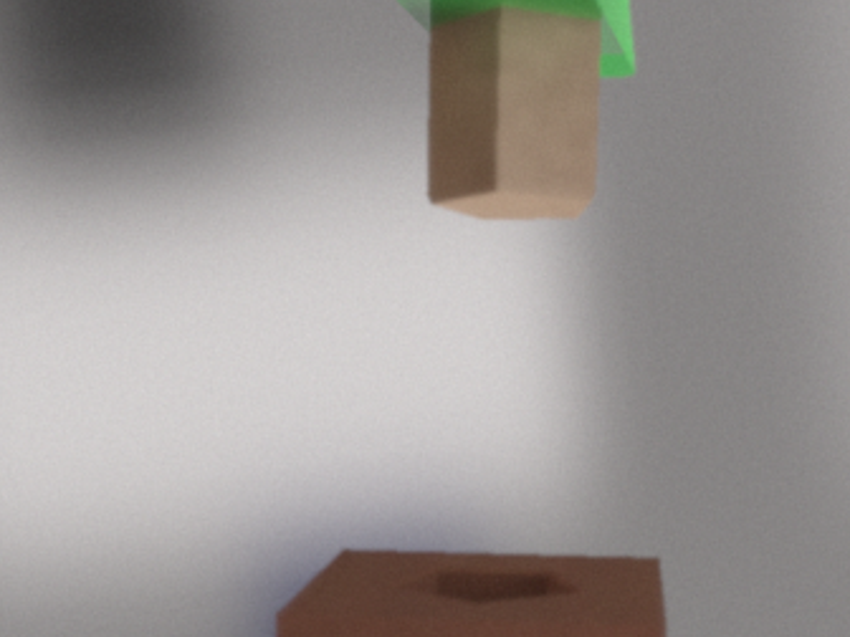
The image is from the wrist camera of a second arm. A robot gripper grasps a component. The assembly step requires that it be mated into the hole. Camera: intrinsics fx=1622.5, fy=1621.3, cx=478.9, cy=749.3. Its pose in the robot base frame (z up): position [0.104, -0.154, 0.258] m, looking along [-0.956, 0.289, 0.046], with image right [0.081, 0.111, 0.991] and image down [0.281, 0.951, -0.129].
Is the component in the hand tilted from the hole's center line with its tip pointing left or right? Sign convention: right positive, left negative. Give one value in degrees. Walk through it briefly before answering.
Tip at (515, 207)
10 mm back along its center line: (520, 40)
If it were straight, that would be at (518, 35)
The difference has a component of 1.4 px right
At about 16.25 px/mm, that's 1.4 / 16.25 = 0.1 mm
Its rear end leans asin(0.1 / 10) = 1° that way, so its tip points left
Answer: -1

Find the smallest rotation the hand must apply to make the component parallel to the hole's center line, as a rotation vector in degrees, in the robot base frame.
[1, 1, 8]

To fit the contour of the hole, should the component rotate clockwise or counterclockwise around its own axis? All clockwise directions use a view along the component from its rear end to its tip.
Counterclockwise

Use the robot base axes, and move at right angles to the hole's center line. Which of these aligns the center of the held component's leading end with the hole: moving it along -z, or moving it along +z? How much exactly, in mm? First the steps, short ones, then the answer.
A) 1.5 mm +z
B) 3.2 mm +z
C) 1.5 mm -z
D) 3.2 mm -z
Move right ≈ -1.5 mm, along [0.09, 0.12, 0.99]
Move to the far side ≈ 0.3 mm, along [-1.00, 0.01, 0.09]
z: -1.5 × 0.99 + 0.3 × 0.09 = -1.5 mm
Answer: C

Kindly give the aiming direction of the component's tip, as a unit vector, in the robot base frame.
[0.13, 0.98, -0.14]

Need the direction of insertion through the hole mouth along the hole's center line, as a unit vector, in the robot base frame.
[0.00, 0.99, -0.12]

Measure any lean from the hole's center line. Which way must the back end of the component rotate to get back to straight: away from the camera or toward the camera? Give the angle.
Toward the camera, 8°

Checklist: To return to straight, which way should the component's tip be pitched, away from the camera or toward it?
The tip should be pitched 8° away from the camera.
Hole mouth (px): (486, 583)
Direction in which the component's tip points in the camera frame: [-0.02, 0.99, 0.15]
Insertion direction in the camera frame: [-0.01, 0.96, 0.28]
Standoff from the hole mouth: 24.0 mm
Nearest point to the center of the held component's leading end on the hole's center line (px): (491, 207)
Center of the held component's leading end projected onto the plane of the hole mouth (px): (509, 584)
